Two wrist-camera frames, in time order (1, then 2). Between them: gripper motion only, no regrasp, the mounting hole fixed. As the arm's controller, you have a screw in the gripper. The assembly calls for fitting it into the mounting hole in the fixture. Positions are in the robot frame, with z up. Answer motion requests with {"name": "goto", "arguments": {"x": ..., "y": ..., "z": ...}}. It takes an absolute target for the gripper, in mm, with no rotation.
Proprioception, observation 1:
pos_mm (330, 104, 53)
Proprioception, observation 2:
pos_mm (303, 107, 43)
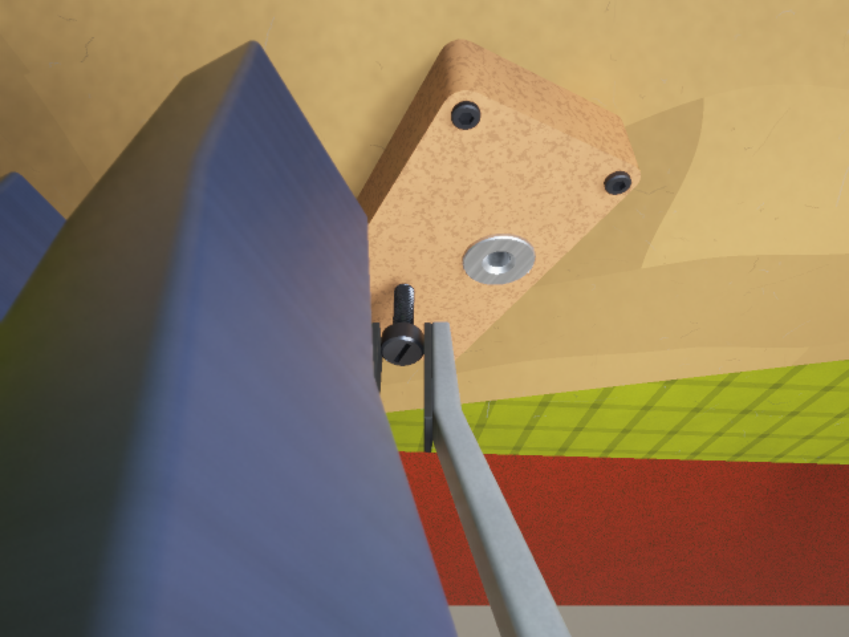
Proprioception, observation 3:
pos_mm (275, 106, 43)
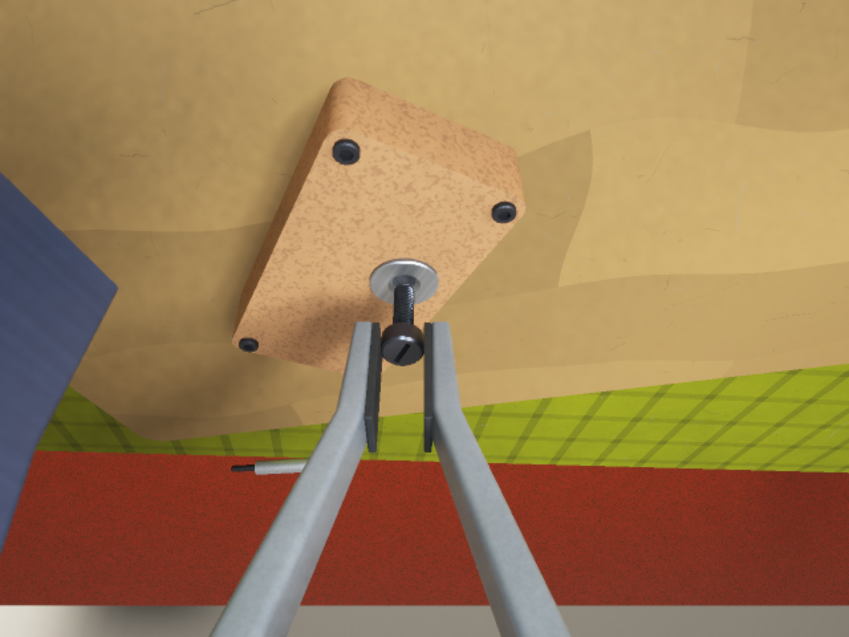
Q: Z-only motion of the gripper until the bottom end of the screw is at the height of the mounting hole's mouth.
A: {"name": "goto", "arguments": {"x": 275, "y": 106, "z": 41}}

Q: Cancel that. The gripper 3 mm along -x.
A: {"name": "goto", "arguments": {"x": 272, "y": 106, "z": 43}}
